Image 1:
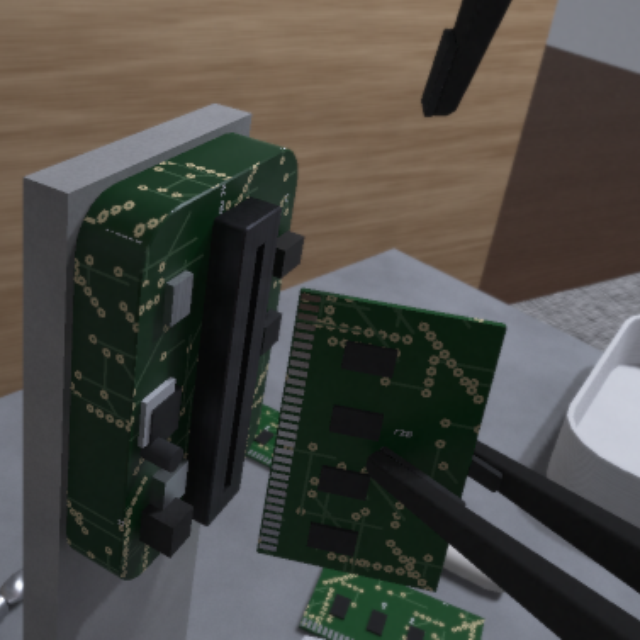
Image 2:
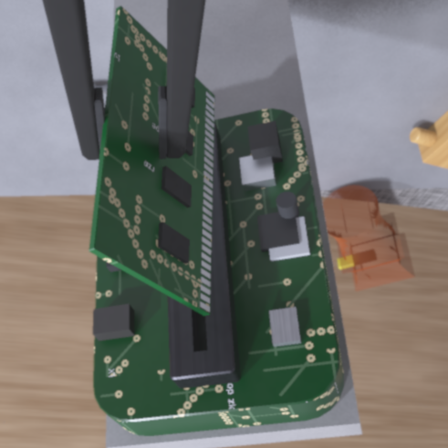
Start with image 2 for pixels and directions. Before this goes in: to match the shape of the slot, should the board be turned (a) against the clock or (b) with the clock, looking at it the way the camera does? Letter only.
a

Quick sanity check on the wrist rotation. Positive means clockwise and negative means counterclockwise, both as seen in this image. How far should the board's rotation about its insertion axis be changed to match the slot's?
-5°

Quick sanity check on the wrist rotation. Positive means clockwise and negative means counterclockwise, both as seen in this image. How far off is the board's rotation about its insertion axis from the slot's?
5°

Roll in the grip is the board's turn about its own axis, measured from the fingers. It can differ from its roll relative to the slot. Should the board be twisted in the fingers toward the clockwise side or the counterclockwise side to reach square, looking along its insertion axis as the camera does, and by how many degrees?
the counterclockwise side, 5 degrees

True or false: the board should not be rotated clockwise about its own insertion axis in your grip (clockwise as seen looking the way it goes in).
True

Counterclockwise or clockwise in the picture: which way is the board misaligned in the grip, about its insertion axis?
clockwise

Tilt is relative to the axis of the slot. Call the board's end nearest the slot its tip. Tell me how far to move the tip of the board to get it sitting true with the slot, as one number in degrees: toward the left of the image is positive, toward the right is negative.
20°

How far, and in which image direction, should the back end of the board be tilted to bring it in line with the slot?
20° to the right

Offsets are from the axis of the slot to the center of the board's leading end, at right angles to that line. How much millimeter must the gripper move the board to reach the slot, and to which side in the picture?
7.8 mm to the left

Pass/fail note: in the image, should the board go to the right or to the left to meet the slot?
To the left
